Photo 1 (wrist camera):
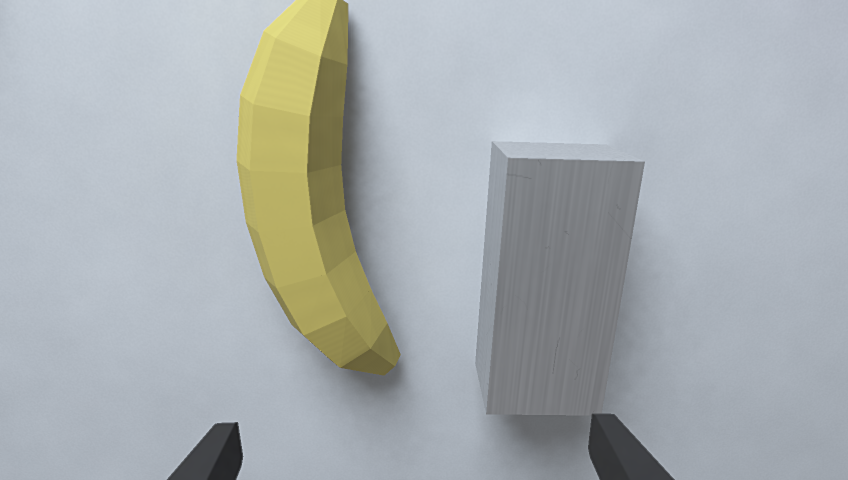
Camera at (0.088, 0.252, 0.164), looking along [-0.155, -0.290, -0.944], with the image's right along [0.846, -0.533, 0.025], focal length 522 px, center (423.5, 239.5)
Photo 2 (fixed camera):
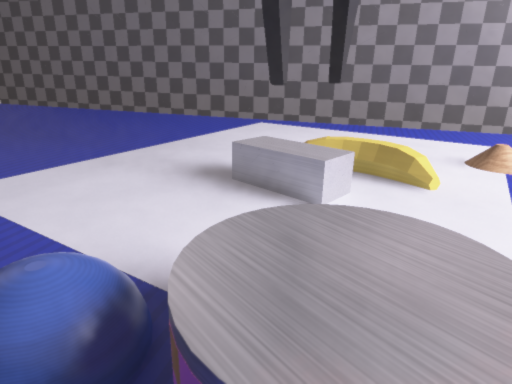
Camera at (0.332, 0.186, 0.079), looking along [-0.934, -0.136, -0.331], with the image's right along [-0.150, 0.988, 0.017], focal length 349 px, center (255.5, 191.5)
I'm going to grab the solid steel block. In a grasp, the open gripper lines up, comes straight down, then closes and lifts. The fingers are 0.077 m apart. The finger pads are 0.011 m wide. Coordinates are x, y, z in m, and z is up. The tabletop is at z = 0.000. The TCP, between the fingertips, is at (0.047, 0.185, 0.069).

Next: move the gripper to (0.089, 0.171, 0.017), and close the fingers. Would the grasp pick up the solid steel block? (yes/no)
yes

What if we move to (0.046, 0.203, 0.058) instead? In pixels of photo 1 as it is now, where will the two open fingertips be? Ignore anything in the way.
(205, 353) and (537, 346)

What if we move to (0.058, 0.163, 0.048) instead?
(349, 420) and (634, 413)

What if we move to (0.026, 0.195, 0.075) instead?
(122, 469) and (490, 460)

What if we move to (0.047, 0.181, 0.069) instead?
(251, 451) and (597, 442)
